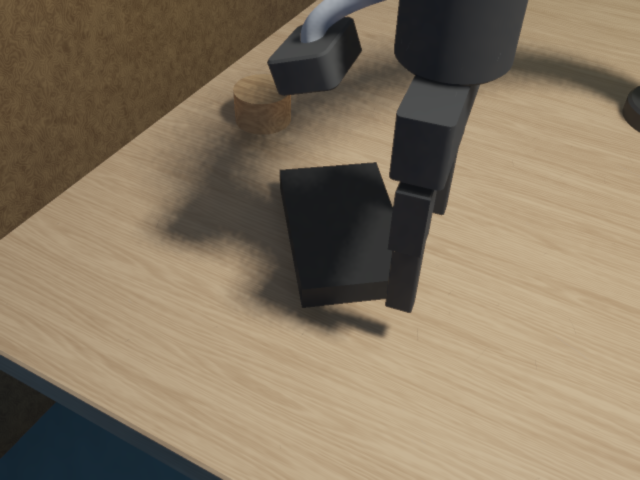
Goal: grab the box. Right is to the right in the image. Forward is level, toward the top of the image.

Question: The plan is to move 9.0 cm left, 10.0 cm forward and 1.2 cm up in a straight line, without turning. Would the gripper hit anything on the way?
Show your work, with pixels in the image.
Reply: Path of the gripper's tip: (417, 253) to (300, 157)
Height above the table: 3.4 cm to 4.5 cm
Nothing is in the way.
Answer: No
